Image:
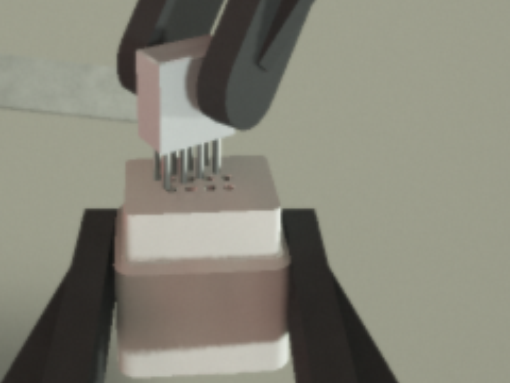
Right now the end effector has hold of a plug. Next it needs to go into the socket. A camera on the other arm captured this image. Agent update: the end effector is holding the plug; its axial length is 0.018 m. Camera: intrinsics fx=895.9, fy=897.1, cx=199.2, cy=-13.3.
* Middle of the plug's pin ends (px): [186, 175]
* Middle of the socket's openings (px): [199, 183]
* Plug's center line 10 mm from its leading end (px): [186, 106]
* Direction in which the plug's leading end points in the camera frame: [0.00, 0.96, 0.29]
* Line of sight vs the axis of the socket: 61 deg
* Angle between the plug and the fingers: 39 deg
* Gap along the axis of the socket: 1 mm
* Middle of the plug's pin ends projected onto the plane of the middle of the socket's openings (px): [186, 183]
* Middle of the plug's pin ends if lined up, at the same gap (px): [199, 175]

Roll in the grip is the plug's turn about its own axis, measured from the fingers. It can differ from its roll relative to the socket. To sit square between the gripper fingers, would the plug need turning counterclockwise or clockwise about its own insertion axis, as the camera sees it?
Counterclockwise

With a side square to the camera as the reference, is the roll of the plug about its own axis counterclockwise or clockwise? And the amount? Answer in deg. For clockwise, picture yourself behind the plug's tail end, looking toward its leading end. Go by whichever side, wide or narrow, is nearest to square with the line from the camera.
31 deg counterclockwise

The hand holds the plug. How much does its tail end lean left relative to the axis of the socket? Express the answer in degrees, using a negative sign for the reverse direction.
0

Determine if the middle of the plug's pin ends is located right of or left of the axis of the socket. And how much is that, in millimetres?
2 mm left

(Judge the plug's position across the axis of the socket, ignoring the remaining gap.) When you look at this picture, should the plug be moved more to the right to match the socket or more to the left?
right

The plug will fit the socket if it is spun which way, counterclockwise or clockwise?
clockwise

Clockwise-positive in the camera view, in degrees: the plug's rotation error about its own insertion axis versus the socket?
-28°
